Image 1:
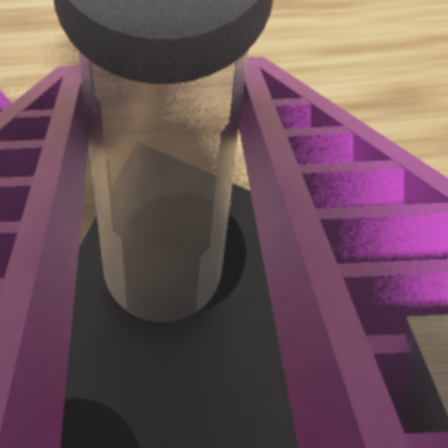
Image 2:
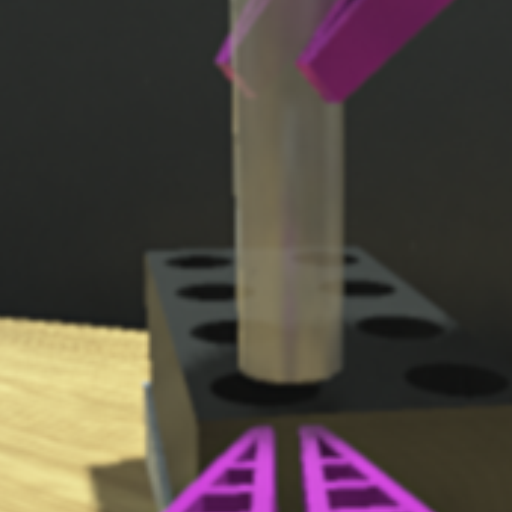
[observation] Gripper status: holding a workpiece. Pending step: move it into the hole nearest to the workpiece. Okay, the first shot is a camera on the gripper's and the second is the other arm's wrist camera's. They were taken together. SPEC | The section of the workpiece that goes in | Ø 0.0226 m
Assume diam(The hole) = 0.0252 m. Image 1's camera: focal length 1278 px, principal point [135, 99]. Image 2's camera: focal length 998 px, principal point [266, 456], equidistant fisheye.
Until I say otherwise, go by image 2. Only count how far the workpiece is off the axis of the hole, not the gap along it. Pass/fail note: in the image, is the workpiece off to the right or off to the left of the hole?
Off to the right

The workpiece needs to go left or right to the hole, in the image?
Left

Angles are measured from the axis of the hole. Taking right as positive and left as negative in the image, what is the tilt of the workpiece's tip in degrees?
2°
